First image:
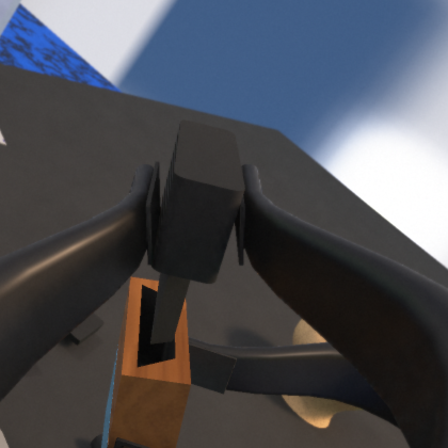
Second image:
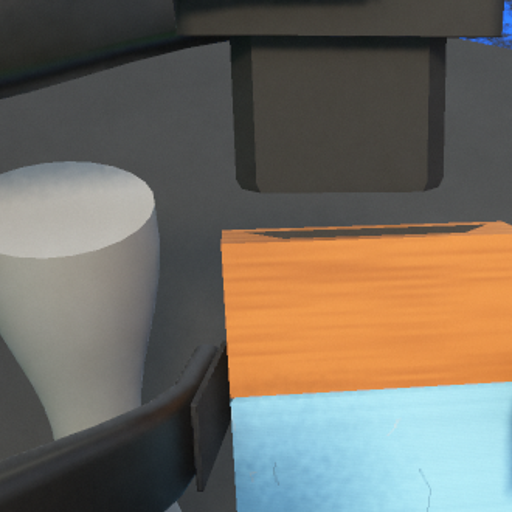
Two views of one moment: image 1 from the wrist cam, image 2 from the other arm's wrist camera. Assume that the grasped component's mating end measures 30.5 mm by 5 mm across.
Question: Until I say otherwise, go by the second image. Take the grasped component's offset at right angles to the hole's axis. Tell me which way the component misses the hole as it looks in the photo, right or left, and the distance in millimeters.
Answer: Left, 4 millimeters
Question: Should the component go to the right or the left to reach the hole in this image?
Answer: The right
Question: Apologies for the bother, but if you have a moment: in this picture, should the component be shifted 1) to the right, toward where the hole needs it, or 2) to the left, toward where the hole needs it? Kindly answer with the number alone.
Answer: 1
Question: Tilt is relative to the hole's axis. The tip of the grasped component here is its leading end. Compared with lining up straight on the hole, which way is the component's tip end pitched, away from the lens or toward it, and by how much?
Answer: Away from the lens, 3°
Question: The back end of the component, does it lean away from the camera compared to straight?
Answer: No
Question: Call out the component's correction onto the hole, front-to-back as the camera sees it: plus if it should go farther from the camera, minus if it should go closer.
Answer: +1 mm
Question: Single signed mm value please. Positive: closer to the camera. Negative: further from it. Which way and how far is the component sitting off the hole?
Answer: 1
